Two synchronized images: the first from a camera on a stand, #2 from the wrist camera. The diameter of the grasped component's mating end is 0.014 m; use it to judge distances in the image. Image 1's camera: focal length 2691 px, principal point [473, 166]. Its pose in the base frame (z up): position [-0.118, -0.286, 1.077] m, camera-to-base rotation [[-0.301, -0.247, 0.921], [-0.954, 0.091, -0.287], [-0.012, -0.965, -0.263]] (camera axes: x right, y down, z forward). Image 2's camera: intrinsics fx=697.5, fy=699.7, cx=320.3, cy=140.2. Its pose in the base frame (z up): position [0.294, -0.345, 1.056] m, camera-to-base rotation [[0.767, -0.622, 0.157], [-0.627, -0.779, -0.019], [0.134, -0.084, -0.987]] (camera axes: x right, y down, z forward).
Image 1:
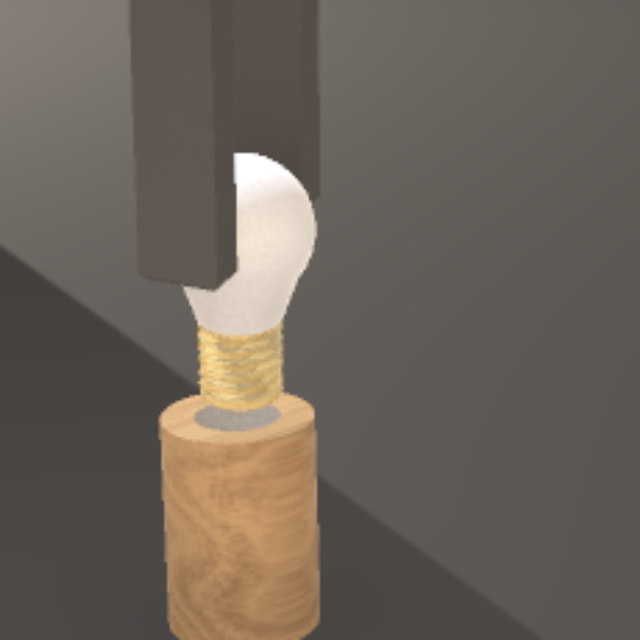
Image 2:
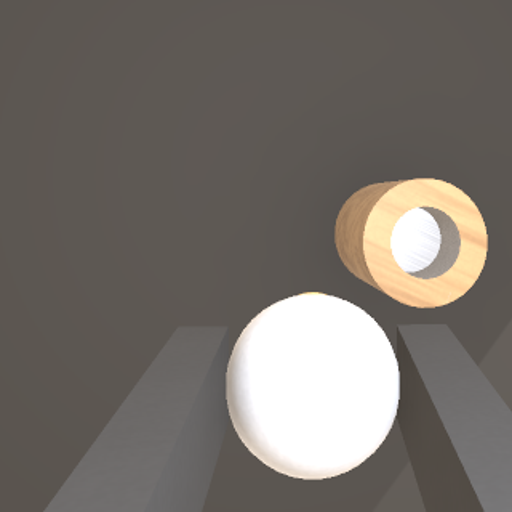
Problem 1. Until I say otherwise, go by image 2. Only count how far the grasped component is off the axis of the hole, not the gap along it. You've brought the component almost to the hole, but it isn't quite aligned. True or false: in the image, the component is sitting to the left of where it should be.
True
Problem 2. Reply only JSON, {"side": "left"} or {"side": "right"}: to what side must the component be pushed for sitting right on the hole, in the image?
{"side": "right"}
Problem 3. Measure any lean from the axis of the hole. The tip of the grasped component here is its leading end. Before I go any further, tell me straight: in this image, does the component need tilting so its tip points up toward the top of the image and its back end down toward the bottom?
No
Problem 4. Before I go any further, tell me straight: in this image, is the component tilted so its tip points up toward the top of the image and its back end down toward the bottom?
Yes
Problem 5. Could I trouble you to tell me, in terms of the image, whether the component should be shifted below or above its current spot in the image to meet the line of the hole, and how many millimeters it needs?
Above, 14.5 mm
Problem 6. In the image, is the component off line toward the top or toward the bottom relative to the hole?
Toward the bottom
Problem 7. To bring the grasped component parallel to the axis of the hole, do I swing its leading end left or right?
Left
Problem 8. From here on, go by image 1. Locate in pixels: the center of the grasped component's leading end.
[241, 392]
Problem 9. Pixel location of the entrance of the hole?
[237, 415]
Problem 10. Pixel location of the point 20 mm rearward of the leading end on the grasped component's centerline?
[239, 283]
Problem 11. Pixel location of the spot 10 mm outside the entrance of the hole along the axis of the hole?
[235, 362]
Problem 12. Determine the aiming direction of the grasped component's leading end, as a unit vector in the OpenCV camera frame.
[-0.02, 0.92, 0.40]
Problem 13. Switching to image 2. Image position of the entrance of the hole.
[426, 242]
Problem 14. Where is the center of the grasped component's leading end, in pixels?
[312, 328]
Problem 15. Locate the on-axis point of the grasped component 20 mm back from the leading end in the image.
[312, 361]
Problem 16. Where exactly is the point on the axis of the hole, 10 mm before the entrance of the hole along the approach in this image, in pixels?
[440, 245]
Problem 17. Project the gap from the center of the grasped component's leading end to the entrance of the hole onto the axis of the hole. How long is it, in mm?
15.2 mm
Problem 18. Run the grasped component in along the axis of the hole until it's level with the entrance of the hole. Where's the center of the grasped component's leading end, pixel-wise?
[303, 314]
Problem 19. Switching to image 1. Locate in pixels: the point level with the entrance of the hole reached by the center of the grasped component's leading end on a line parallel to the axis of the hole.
[244, 478]
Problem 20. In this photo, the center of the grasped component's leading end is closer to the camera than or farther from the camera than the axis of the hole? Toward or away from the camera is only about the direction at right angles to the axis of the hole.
Closer
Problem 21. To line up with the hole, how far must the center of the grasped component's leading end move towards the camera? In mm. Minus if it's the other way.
-29.9
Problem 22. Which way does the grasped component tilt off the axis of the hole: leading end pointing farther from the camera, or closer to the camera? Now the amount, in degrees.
8.3 degrees farther
